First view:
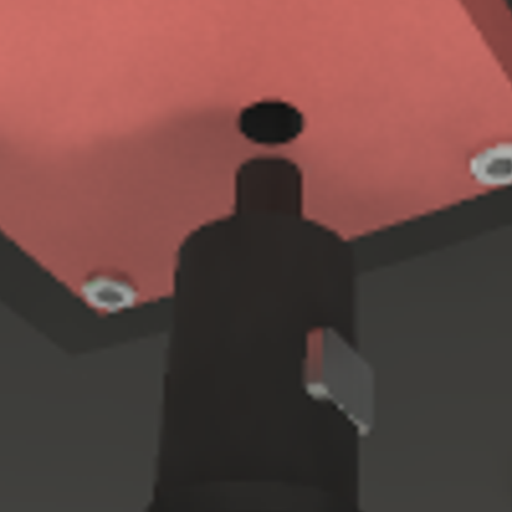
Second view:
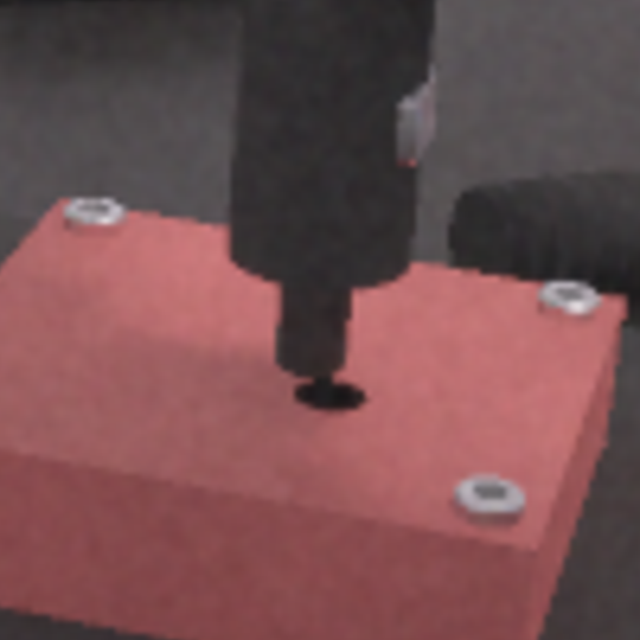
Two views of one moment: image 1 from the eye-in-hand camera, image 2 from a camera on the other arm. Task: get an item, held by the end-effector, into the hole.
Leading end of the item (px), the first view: (269, 174)
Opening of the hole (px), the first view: (271, 123)
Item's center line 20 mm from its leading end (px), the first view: (263, 337)
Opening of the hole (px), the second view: (330, 395)
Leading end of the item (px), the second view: (310, 363)
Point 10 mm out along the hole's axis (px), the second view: (340, 302)
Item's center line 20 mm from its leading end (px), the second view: (325, 171)
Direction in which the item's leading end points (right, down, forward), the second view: [-0.11, 0.92, 0.38]
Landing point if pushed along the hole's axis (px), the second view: (305, 404)
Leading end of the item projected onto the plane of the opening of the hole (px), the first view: (269, 143)
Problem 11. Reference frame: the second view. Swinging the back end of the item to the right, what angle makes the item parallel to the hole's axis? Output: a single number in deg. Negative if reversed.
1
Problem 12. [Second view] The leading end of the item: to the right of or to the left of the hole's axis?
Left
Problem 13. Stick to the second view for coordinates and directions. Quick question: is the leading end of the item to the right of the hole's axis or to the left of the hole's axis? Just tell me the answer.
Left
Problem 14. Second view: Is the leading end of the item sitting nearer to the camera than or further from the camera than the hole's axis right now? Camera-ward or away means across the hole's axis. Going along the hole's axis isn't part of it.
Nearer
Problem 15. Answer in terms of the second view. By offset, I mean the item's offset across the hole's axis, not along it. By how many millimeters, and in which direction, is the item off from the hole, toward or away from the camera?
2.4 mm toward the camera
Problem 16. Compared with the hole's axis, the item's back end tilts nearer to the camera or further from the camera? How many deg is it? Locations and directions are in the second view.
0 degrees
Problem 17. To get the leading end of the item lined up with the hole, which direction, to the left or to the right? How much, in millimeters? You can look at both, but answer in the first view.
0.1 mm right
